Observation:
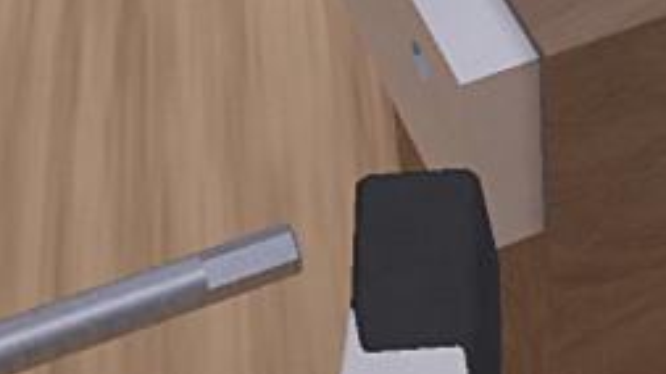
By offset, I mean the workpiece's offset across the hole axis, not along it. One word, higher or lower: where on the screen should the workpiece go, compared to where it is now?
higher

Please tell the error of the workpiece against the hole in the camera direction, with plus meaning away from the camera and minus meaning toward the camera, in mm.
-12.7 mm

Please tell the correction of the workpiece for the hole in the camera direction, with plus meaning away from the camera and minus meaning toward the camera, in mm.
+12.7 mm

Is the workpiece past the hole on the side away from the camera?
No
